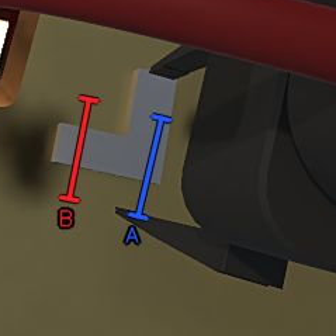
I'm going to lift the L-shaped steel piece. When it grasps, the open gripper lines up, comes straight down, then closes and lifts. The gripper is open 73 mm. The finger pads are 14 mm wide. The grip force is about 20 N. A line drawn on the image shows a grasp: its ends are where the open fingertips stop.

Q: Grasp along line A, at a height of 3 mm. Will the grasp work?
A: No.
